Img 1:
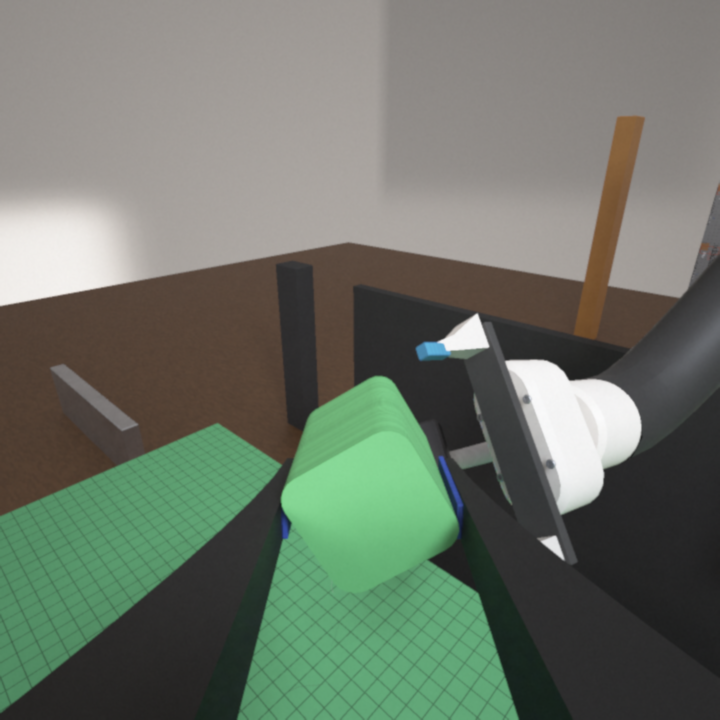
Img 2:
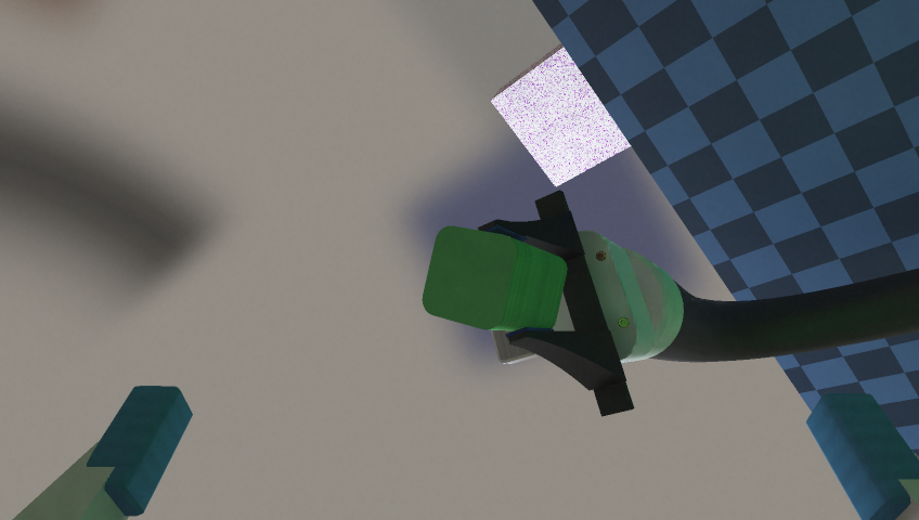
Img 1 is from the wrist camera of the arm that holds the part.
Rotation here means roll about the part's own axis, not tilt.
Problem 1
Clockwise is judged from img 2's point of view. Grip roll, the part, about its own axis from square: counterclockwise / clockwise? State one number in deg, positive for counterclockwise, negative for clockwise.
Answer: -31
